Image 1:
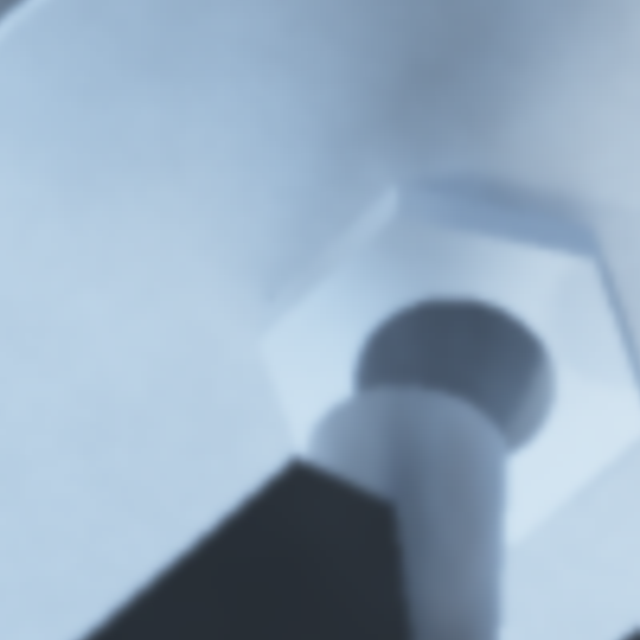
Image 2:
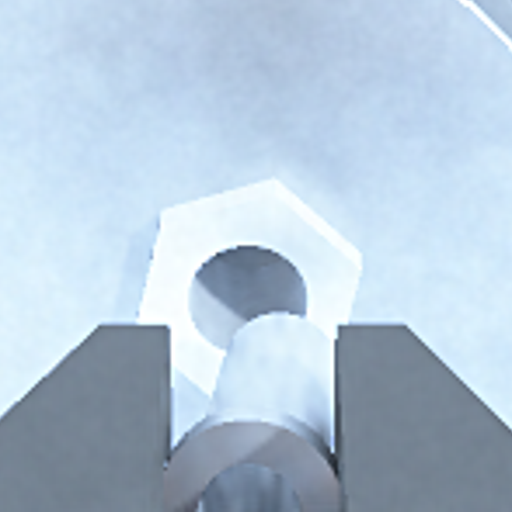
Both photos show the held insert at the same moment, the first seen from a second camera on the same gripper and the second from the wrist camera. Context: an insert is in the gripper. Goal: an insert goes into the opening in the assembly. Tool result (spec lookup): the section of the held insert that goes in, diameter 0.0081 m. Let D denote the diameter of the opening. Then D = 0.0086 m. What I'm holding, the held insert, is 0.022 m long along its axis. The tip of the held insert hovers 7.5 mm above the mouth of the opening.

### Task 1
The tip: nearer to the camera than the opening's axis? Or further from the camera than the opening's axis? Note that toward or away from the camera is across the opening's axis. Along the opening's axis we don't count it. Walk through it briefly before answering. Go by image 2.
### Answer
Image 2: tip at (281, 373), opening at (247, 301)
Image 1: tip at (407, 457), opening at (454, 383)
Let g be the gap along the axis, d the offset away from image 2's camera, and s the offset to the right in image 2
s ≈ 2.4 mm
In image 2 it looks 4.5 mm out along the axis: 0.5 g + 0.87 d - 0.01 s = 4.5
In image 1 it looks 2.9 mm out along the axis: 0.6 g - 0.71 d - 0.37 s = 2.9
Solving: g = 7.4 mm, d = 0.9 mm
So: Further

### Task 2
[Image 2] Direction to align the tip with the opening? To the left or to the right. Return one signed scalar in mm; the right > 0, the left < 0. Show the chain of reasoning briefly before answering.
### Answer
Tip at (281, 373), opening at (247, 301)
Gap along the axis ≈ 7.5 mm
Pushed straight in, it lands at (281, 313)
Its miss has a component of 34.0 px to the right
Scale that way ≈ 13.98 px/mm
Offset = 34.0 / 13.98 = 2.4 mm
So: -2.4

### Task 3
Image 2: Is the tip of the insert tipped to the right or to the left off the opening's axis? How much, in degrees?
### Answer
5° right

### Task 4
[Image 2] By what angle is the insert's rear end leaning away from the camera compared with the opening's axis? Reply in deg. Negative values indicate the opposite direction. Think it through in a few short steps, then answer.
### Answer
If it were straight, the insert would be seen about 32° from end-on
It's seen about 21° from end-on
Its rear end leans 32 - 21 = 11° nearer to the camera, so its tip points further from the camera
So: -11
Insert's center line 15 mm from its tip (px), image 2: (260, 467)
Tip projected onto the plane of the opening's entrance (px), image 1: (416, 341)

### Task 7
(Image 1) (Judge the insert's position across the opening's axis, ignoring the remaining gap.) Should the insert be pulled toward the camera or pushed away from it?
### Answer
pushed

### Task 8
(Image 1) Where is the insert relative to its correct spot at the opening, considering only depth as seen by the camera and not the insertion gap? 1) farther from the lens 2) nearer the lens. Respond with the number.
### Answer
2
